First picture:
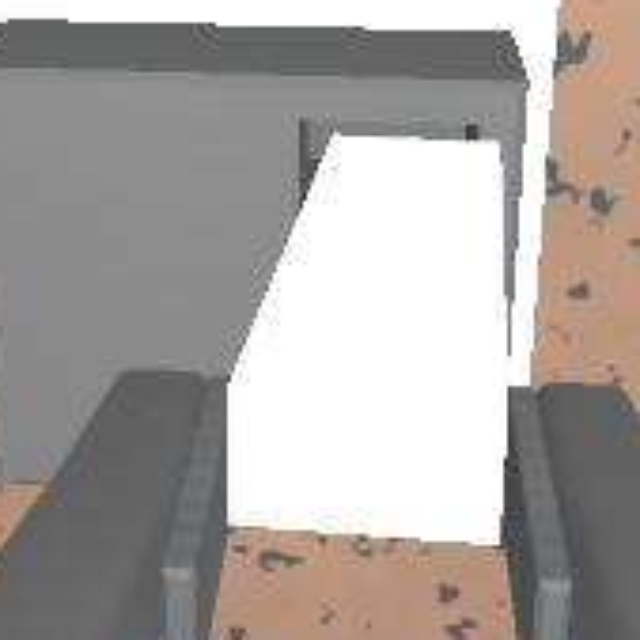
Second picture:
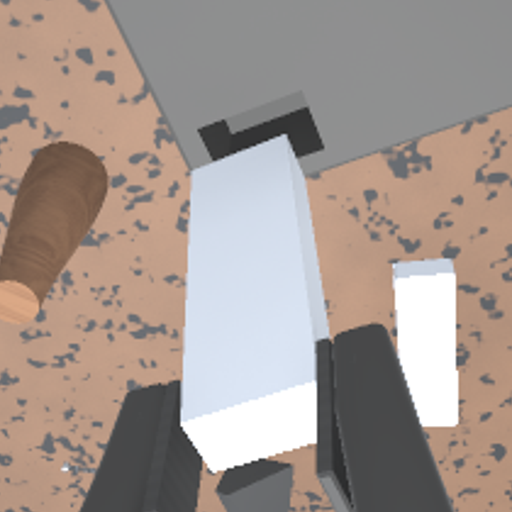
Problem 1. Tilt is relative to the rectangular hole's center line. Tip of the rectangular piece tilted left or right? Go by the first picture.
Right
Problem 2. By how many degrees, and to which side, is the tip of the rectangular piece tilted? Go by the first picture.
4° to the right
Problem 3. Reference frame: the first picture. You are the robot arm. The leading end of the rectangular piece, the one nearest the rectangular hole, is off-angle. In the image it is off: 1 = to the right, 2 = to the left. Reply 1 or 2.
1
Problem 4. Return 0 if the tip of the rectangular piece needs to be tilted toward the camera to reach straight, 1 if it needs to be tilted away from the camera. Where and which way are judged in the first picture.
0
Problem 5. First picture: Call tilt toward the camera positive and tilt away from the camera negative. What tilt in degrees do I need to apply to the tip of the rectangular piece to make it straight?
+3°
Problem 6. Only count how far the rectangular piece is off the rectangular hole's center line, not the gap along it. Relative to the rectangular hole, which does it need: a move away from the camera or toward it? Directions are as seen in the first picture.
away
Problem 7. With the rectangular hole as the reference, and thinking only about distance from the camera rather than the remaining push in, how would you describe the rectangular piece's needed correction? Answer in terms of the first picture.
Further from the camera
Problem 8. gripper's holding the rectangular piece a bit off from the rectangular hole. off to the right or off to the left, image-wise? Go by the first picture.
to the right
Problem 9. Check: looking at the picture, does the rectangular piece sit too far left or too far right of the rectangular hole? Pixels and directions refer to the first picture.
Too far right
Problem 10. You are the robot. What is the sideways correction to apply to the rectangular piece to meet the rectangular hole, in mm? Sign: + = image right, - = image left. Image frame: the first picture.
-3.8 mm
